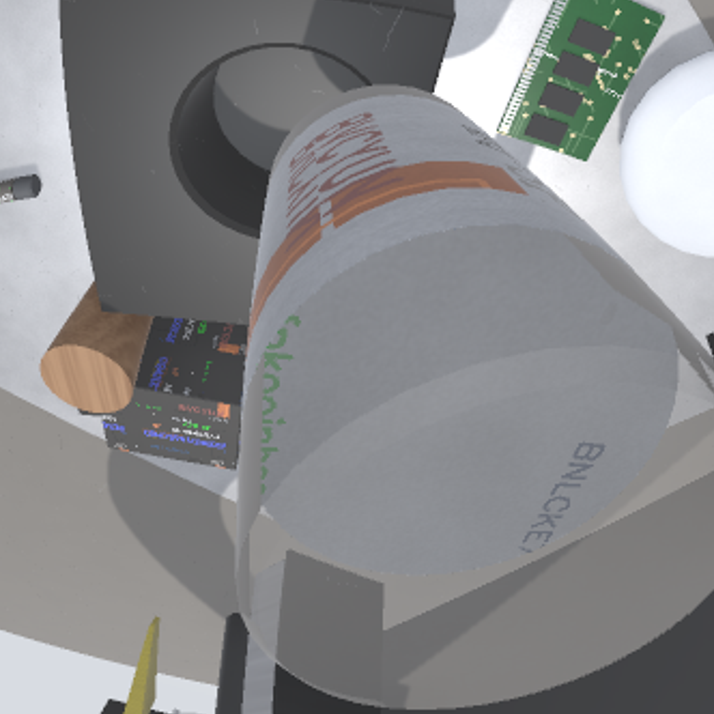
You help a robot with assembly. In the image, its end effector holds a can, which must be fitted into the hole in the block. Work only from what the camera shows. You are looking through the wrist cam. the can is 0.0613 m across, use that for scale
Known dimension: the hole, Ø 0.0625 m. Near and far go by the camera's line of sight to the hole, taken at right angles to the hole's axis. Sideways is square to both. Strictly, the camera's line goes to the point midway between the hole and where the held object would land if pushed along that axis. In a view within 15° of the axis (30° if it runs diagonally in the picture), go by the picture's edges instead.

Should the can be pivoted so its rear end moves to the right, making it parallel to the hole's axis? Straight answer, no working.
no
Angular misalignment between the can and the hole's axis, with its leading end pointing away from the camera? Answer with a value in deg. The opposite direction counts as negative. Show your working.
Leading end at (382, 191)
50 mm back along its center line: (410, 268)
If it were straight, that would be at (365, 311)
The difference has a component of 47.0 px nearer to the camera
At about 3.74 px/mm, that's 47.0 / 3.74 = 12.6 mm
Its rear end leans asin(12.6 / 50) = 15° that way, so its leading end points further from the camera
Final answer: 15
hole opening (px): (279, 150)
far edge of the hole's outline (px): (260, 234)
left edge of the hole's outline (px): (175, 130)
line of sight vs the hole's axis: 29°
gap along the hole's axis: 11.8 mm
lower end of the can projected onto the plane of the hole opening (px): (385, 171)
